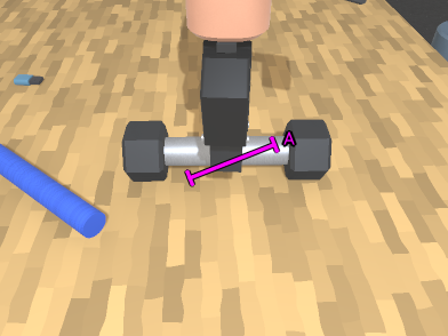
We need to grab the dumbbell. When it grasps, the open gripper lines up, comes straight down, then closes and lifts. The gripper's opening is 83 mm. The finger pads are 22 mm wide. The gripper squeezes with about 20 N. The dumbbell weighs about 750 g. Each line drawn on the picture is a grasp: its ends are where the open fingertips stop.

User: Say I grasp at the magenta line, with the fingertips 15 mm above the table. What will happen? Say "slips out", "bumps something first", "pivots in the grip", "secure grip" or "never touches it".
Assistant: bumps something first
